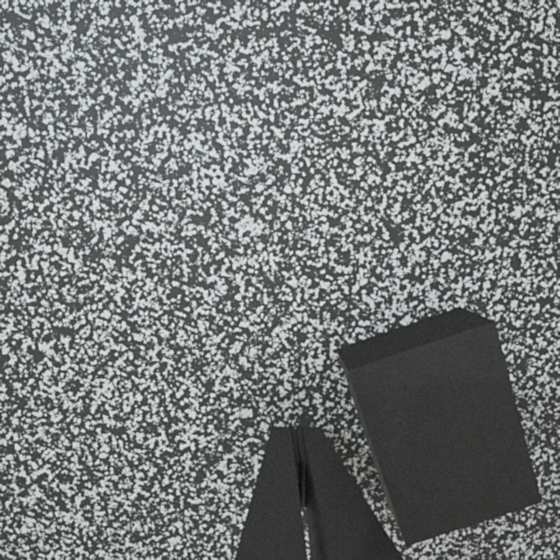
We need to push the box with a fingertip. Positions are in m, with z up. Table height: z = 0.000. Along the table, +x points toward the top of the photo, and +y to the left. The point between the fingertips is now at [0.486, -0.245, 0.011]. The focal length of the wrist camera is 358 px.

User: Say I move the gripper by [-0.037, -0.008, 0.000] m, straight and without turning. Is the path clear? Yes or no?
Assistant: Yes

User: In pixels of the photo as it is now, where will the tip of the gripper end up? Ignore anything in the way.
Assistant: [314, 531]

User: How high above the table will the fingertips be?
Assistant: 0.011 m
